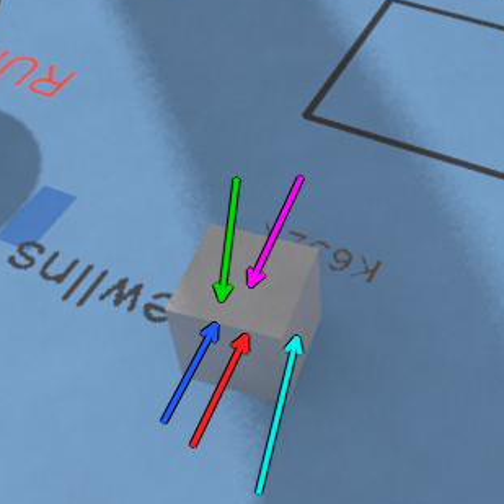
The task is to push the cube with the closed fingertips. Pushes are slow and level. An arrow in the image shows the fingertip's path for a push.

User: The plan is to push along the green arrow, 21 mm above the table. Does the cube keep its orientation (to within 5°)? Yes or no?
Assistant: No
